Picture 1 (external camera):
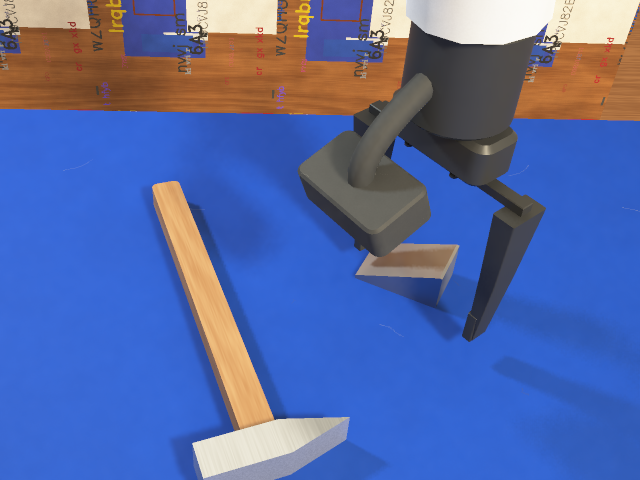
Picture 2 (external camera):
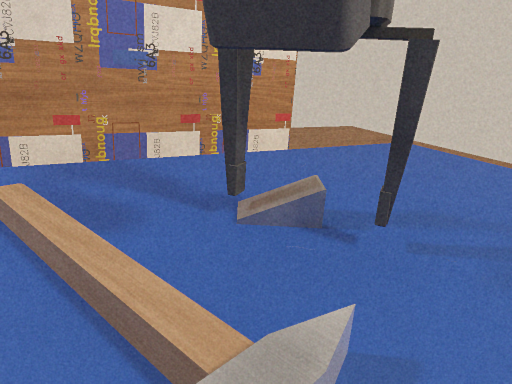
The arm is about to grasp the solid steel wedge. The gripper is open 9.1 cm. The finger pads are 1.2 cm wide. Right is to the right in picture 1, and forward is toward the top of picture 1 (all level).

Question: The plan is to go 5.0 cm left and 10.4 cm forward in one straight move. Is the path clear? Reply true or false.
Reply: false
